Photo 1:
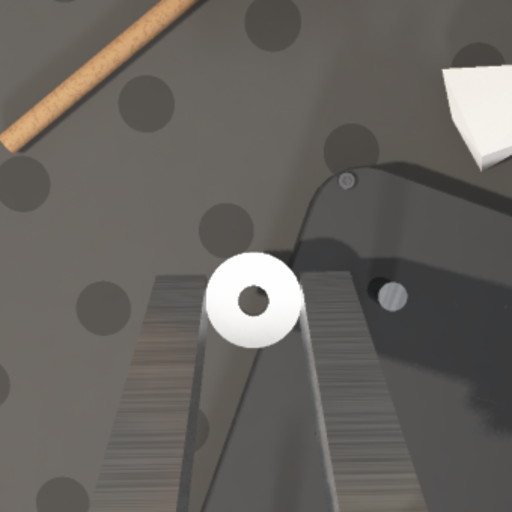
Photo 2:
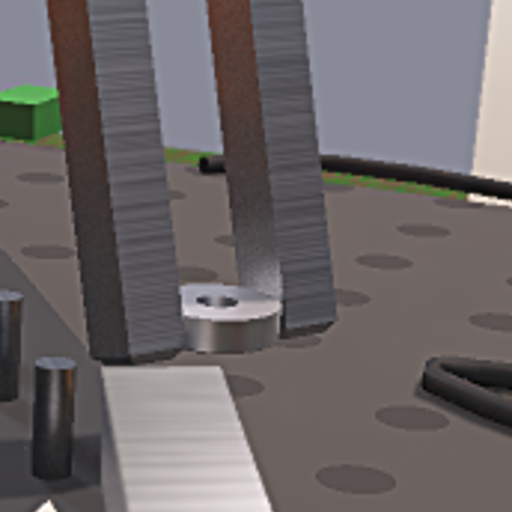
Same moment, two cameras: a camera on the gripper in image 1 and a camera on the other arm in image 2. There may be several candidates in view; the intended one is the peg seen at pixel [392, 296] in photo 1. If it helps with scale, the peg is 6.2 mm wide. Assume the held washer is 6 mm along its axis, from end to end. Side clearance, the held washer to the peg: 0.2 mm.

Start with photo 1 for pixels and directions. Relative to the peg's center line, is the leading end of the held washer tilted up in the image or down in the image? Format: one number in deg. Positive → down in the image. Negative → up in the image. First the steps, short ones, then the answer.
Leading end at x=253, y=298
10 mm back along its center line: x=253, y=302
If it were straight, that would be at x=253, y=302
The difference has a component of 0.0 px down in the image
At about 4.94 px/mm, that's 0.0 / 4.94 = 0.0 mm
Its tail end leans asin(0.0 / 10) = 0° that way
Answer: 0
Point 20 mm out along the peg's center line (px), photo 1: x=410, y=306
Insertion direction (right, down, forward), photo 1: [-0.01, -0.10, 0.99]
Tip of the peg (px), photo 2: x=55, y=363
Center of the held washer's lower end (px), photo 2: x=214, y=335
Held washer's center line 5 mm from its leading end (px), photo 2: x=216, y=304
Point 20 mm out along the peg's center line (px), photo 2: x=61, y=231
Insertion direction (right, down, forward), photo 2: [-0.03, 0.94, 0.35]
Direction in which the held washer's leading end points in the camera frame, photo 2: [-0.03, 0.94, 0.35]
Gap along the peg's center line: 0.1 mm
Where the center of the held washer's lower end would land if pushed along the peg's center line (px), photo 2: x=214, y=336
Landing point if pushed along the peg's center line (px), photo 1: x=253, y=298

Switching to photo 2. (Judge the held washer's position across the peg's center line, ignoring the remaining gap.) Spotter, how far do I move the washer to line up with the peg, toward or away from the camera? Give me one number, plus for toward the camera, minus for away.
+17.9 mm
